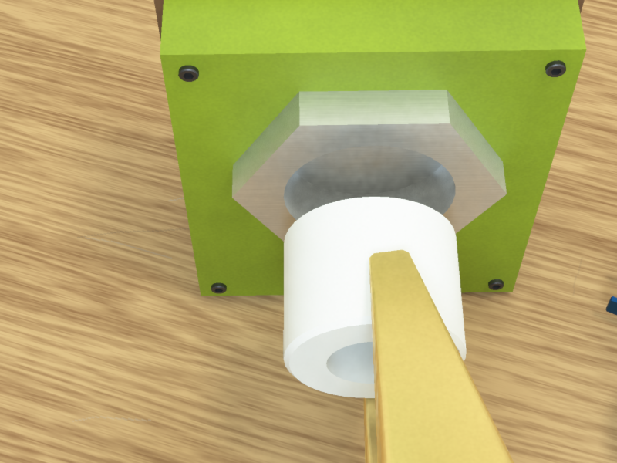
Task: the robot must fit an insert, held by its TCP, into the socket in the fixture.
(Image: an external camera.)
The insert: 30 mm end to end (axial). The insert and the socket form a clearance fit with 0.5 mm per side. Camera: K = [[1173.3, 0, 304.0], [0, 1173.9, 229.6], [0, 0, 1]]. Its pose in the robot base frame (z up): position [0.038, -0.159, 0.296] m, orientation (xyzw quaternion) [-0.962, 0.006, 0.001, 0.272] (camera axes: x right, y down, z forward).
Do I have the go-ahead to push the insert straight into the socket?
Yes. It's lined up and straight, so guide it straight in.
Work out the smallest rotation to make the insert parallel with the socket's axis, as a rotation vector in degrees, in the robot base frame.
[0, 0, 0]
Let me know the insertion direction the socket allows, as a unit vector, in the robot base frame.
[0.00, 1.00, 0.00]
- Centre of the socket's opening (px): (369, 195)
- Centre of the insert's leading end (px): (369, 244)
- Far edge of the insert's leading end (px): (371, 285)
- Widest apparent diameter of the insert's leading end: 171 px
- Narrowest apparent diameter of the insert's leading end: 88 px
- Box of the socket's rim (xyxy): [284, 146, 455, 239]
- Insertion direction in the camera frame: [-0.01, -0.85, 0.52]
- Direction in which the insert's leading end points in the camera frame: [-0.01, -0.85, 0.53]
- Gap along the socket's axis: 13 mm
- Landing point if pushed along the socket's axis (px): (367, 195)
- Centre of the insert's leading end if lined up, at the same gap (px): (371, 244)
